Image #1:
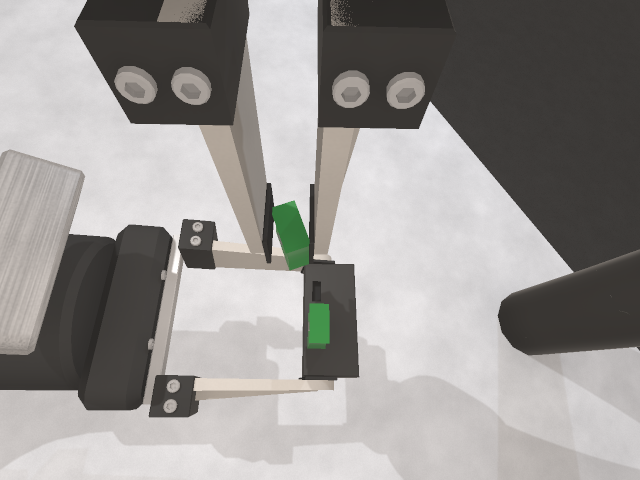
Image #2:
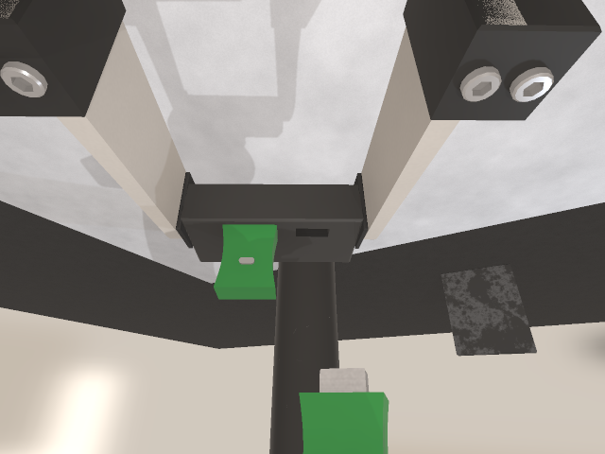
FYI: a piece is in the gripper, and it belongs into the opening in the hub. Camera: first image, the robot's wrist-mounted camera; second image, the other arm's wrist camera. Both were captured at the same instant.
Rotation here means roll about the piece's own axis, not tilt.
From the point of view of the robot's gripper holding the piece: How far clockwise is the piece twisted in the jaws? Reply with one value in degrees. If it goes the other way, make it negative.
-20.2
